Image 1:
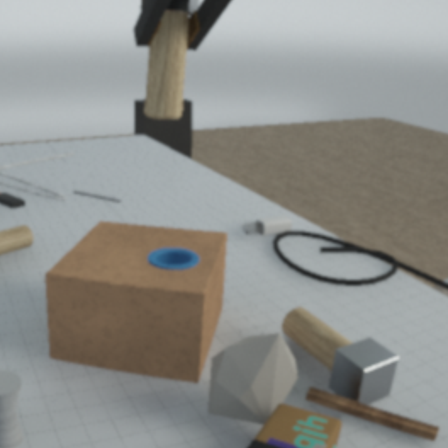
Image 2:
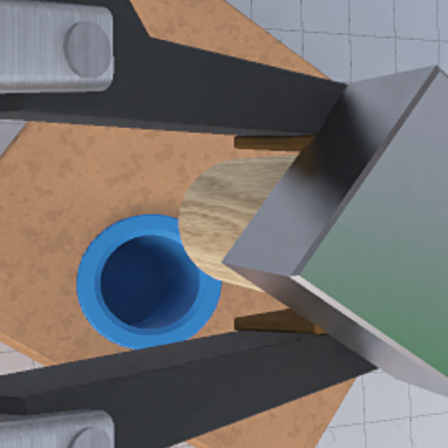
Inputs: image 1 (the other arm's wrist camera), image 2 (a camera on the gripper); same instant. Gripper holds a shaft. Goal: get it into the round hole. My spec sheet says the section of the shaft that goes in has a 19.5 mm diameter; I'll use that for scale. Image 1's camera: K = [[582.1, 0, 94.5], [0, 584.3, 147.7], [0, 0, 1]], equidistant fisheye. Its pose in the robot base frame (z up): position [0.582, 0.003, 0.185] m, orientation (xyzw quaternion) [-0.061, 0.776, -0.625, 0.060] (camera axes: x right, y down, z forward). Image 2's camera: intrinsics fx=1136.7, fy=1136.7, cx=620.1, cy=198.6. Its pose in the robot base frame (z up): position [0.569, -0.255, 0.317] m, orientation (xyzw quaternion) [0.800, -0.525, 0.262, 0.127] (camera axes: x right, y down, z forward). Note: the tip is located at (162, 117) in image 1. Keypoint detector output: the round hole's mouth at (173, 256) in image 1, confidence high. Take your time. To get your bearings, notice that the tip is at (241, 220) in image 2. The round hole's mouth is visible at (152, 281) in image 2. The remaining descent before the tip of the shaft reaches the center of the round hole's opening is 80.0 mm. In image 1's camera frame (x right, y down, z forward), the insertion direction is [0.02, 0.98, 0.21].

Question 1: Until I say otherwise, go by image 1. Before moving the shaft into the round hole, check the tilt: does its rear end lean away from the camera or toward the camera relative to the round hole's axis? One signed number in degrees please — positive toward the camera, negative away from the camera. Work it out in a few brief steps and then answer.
If it were straight, the shaft would be seen about 81° from end-on
It's seen about 83° from end-on
Its rear end leans 83 - 81 = 2° away from the camera, so its tip points toward the camera
Final answer: -2
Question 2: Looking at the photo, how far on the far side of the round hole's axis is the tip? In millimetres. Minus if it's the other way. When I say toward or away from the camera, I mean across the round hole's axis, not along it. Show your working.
Tip at (162, 117), round hole at (173, 256)
Gap along the axis ≈ 80.0 mm
Pushed straight in, it lands at (160, 260)
Its miss has a component of 4.0 px toward the camera
Scale that way ≈ 0.7 px/mm
Offset = 4.0 / 0.7 = 5.7 mm
Final answer: -5.7
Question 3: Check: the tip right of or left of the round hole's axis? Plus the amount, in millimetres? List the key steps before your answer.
Tip at (162, 117), round hole at (173, 256)
Gap along the axis ≈ 80.0 mm
Pushed straight in, it lands at (160, 260)
Its miss has a component of 12.5 px left
Scale that way ≈ 1.78 px/mm
Offset = 12.5 / 1.78 = 7.0 mm
Final answer: Left, 7.0 mm
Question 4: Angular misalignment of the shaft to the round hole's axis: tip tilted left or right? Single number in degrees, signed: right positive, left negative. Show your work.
Tip at (162, 117)
50 mm back along its center line: (169, 20)
If it were straight, that would be at (162, 20)
The difference has a component of 7.2 px right
At about 1.96 px/mm, that's 7.2 / 1.96 = 3.7 mm
Its rear end leans asin(3.7 / 50) = 4° that way, so its tip points left
Final answer: -4
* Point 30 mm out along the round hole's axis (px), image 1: (174, 206)
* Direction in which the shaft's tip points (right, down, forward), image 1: [-0.06, 0.98, 0.18]
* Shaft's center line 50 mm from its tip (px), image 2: (359, 231)
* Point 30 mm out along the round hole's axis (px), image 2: (184, 280)
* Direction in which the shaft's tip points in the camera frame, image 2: [-0.56, -0.01, 0.83]
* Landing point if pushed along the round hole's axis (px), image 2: (138, 241)
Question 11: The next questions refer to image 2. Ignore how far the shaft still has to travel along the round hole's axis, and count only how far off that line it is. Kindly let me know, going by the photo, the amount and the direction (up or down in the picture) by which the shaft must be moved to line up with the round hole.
Down, 8.5 mm
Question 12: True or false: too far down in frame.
False
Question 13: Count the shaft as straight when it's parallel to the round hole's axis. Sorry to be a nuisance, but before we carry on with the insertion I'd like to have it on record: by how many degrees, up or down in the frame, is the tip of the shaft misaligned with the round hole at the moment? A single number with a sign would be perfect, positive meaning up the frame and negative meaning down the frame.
+5°
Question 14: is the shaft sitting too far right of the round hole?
no
